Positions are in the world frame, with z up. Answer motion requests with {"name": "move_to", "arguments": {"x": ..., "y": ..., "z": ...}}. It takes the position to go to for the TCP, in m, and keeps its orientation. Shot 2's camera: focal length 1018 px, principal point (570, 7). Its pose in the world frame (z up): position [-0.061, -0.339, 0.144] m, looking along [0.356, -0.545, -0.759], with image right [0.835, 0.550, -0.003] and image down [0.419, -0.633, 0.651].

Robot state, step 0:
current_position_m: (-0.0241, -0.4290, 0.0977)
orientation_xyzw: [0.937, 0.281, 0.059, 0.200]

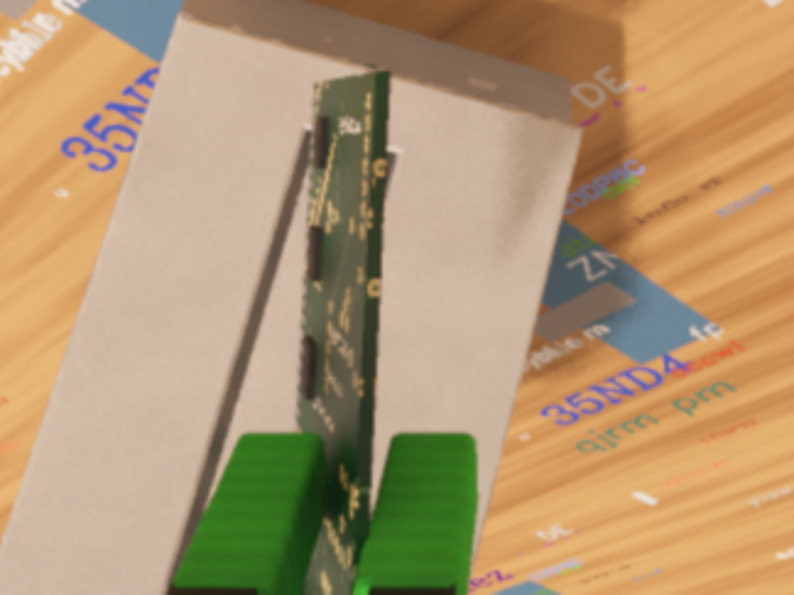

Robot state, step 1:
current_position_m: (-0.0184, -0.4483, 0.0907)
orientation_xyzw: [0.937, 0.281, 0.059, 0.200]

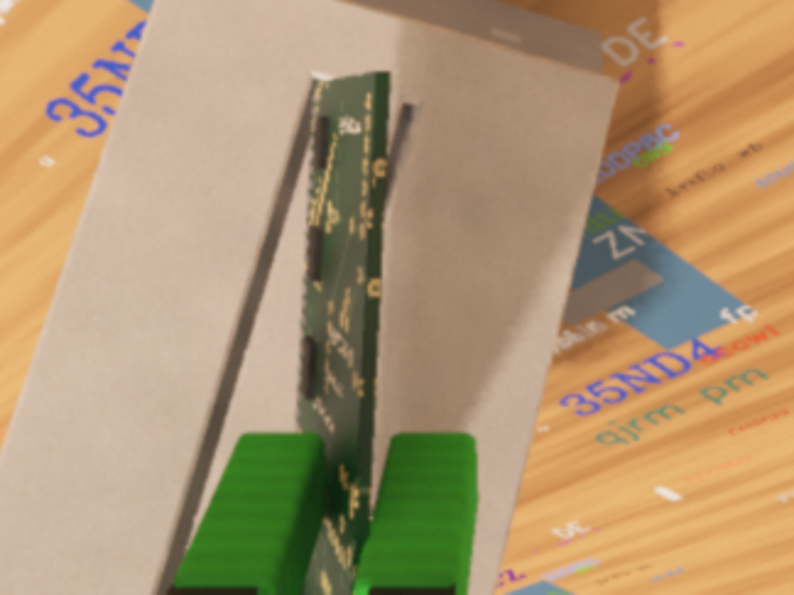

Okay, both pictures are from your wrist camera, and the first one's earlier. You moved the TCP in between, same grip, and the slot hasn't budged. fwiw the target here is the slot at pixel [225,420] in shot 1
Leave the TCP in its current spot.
{"name": "move_to", "arguments": {"x": -0.0184, "y": -0.4483, "z": 0.0907}}
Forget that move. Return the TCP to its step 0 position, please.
{"name": "move_to", "arguments": {"x": -0.0241, "y": -0.4290, "z": 0.0977}}
